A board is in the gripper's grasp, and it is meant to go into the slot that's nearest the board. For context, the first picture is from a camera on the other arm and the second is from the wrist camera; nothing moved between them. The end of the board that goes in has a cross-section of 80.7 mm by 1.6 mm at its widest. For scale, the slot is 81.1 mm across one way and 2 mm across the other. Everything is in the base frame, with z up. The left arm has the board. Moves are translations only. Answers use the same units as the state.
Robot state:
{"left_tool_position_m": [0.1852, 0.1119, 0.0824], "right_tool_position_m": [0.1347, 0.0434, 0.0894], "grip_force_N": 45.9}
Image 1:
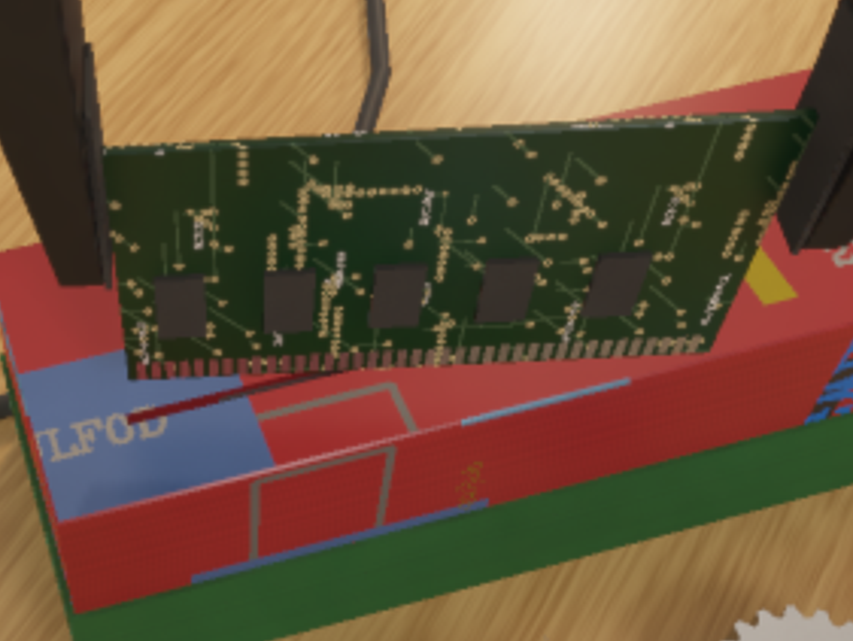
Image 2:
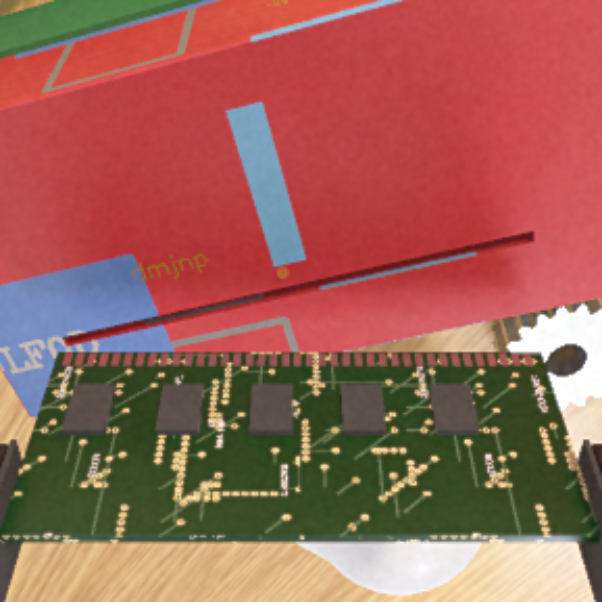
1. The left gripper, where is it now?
[0.1852, 0.1119, 0.0824]
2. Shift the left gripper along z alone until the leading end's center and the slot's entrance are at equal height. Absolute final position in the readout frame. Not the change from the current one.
[0.1852, 0.1119, 0.0752]
